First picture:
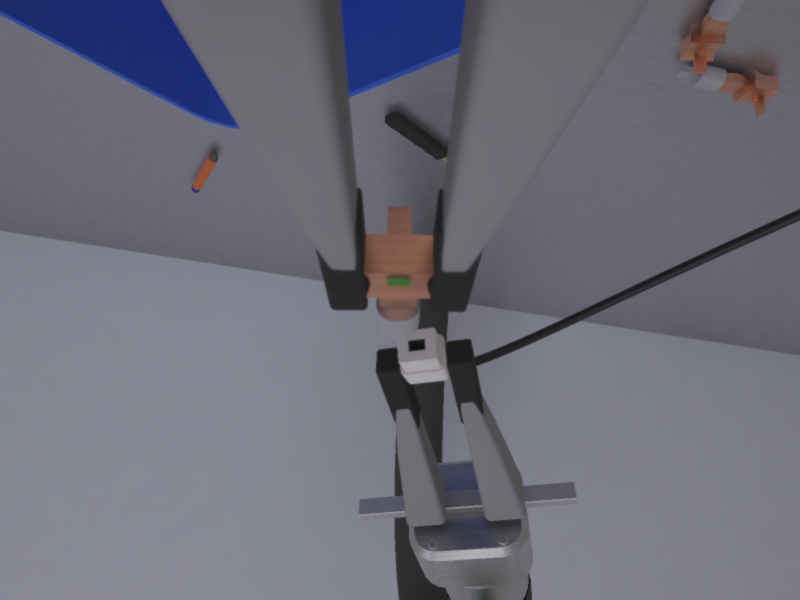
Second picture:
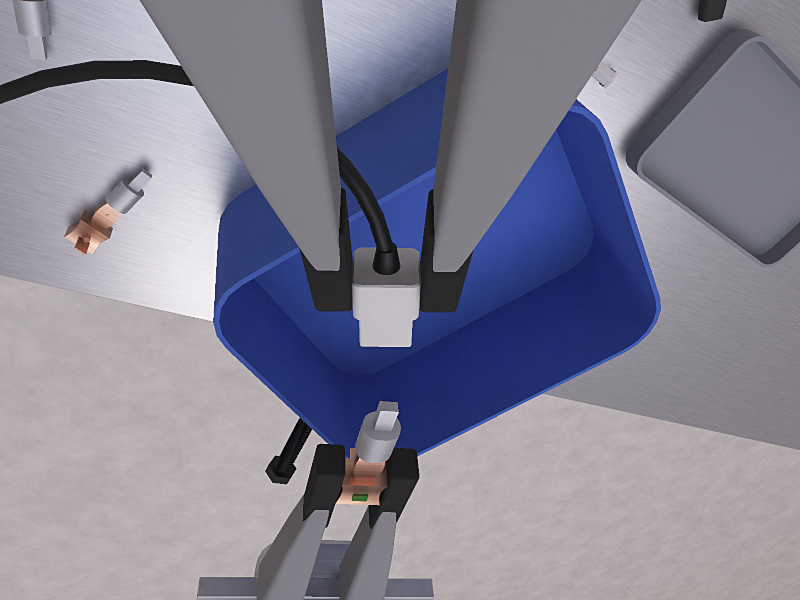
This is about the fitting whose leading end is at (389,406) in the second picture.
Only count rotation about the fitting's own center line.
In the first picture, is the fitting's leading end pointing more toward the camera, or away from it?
away
